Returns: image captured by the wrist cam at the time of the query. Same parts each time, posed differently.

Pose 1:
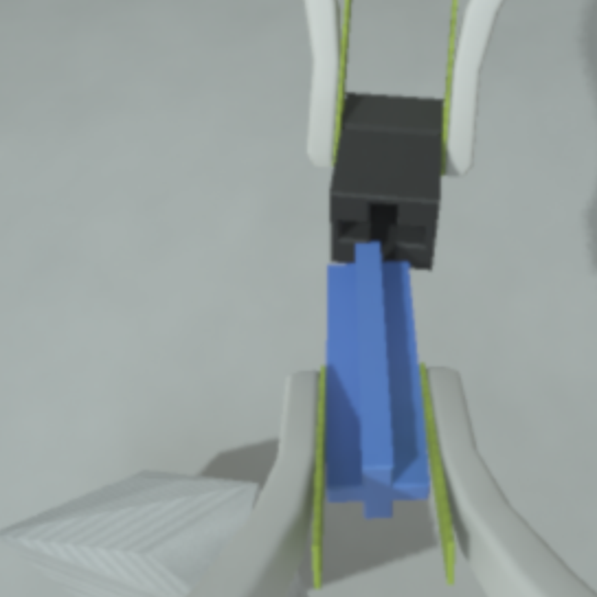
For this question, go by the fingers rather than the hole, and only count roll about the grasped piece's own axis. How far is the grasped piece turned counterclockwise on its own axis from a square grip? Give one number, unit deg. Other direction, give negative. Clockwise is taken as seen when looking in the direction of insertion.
0
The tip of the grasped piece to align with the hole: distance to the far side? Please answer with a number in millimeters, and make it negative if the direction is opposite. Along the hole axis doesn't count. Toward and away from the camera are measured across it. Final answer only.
-4.0
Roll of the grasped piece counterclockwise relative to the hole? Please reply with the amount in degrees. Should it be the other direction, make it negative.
2
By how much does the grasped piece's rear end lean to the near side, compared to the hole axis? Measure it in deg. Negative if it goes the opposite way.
4
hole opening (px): (382, 234)
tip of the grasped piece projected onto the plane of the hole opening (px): (370, 248)

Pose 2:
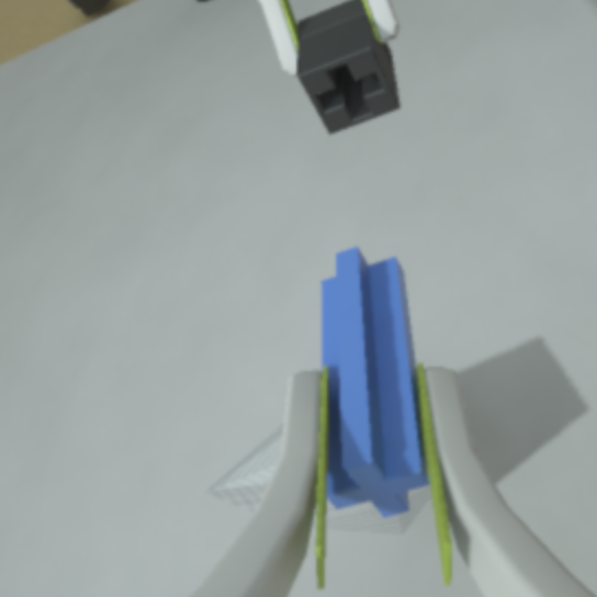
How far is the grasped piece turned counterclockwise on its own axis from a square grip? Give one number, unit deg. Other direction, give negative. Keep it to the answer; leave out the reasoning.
22
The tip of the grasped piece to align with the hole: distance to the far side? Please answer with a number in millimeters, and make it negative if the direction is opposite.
0.3
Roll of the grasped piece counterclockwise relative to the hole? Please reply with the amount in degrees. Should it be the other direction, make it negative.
0
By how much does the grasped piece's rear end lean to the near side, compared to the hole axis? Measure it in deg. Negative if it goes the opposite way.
0
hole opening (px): (349, 93)
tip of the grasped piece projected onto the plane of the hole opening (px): (349, 92)

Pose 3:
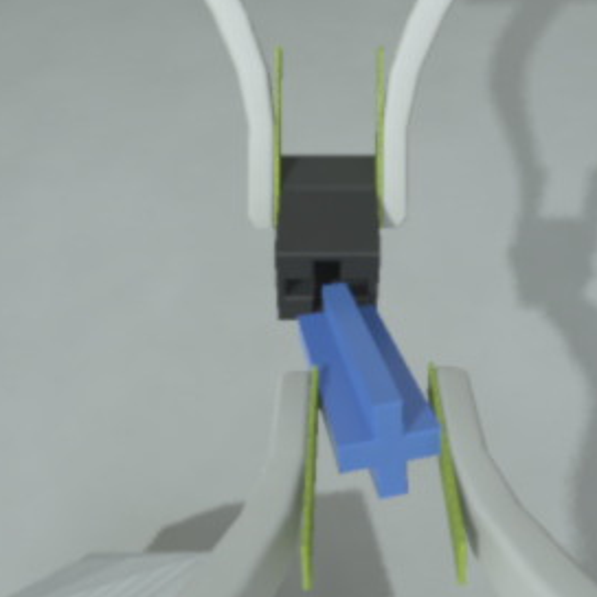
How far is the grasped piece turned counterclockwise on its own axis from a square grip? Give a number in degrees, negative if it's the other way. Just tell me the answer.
3
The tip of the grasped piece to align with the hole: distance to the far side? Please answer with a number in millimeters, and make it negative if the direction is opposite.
-2.8
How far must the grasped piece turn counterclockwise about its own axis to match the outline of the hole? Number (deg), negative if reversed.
-3
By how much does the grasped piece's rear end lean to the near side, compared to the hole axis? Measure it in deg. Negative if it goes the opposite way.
26
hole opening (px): (327, 289)
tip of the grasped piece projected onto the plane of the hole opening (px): (336, 300)

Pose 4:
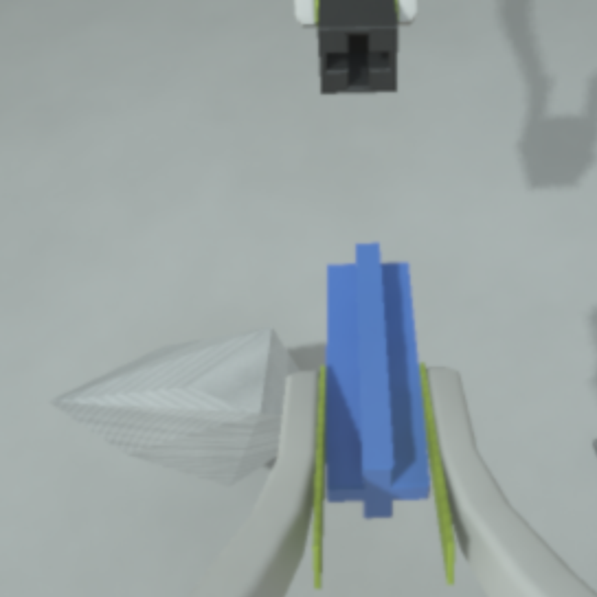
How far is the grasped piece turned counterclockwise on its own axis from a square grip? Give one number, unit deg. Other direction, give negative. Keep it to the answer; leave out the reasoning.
0
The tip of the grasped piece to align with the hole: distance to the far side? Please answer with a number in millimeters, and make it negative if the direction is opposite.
0.0
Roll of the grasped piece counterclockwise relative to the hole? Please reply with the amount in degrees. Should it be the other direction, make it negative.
0
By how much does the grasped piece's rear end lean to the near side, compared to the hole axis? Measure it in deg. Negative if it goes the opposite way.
0
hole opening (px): (358, 62)
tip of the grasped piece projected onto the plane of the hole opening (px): (358, 62)

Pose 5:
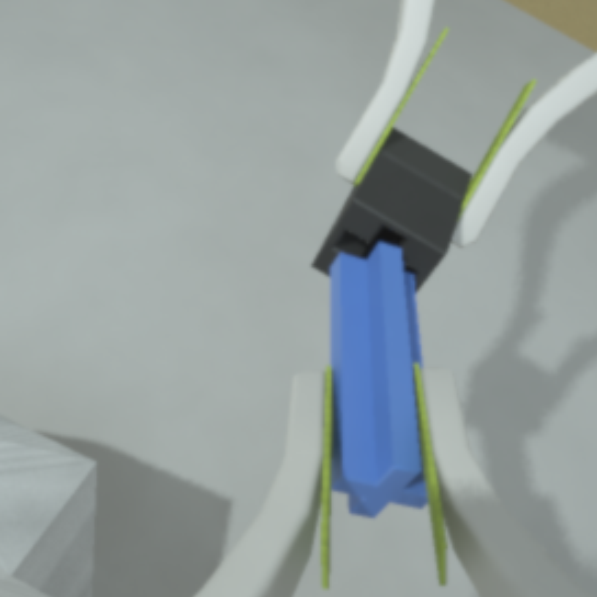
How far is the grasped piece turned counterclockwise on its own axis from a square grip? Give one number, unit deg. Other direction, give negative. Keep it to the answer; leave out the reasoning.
-26
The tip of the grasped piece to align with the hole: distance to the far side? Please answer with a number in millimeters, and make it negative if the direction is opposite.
0.0
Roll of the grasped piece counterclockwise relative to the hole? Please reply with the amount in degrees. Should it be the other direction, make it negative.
0
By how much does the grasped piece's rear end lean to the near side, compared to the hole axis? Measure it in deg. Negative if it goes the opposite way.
-4
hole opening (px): (375, 261)
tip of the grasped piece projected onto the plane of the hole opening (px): (375, 261)

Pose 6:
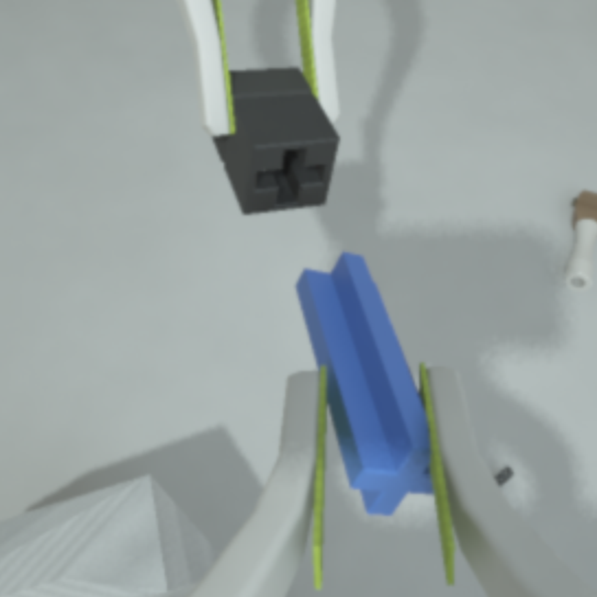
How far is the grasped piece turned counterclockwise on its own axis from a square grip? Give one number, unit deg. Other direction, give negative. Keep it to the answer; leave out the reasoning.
-27
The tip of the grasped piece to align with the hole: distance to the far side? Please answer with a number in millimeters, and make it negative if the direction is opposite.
4.1
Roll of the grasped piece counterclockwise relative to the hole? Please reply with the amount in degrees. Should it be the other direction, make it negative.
-17
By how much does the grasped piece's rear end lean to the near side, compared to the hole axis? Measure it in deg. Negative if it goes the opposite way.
10
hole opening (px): (291, 178)
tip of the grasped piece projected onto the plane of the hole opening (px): (280, 167)

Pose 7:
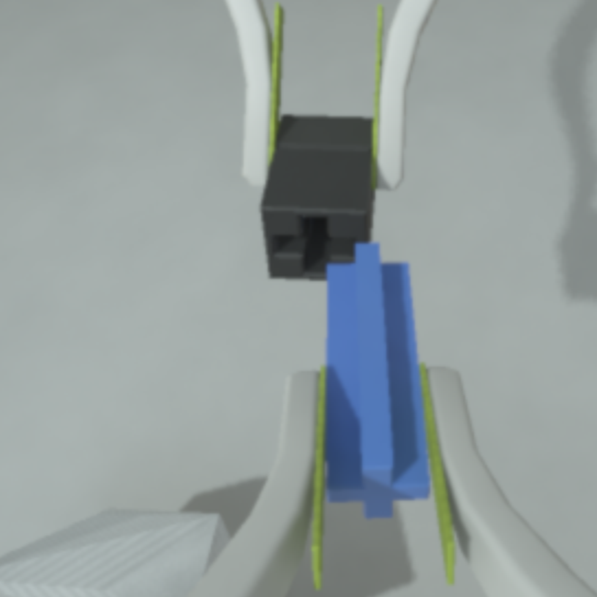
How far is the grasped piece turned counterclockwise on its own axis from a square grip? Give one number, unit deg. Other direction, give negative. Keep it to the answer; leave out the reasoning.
0
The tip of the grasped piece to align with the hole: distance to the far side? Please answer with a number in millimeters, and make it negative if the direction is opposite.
1.1
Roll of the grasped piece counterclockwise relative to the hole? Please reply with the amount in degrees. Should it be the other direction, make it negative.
0
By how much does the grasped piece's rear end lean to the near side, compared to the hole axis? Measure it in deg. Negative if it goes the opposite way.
1
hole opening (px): (315, 247)
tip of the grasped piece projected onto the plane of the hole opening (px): (369, 249)

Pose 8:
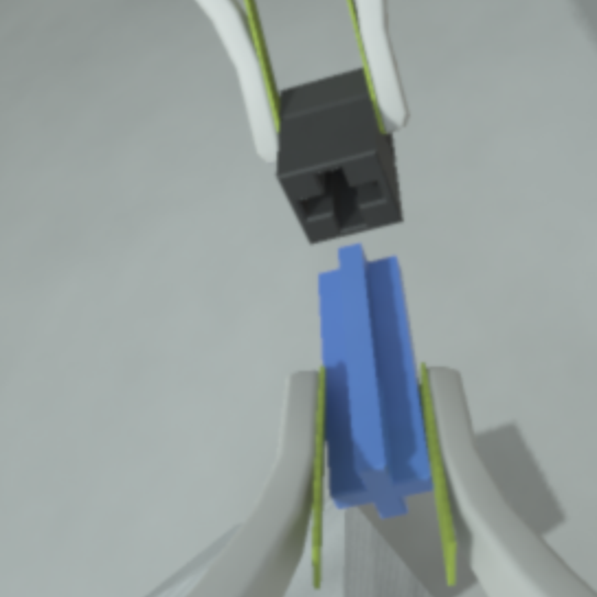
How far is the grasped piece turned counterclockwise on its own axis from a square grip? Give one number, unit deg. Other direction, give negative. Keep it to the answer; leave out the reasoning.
14
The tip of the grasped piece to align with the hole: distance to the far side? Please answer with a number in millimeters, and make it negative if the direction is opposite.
-4.2
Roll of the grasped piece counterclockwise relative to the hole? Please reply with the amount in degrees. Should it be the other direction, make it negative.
-2
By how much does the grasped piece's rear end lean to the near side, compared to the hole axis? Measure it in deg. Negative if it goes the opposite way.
0
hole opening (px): (341, 201)
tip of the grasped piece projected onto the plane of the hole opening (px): (356, 218)
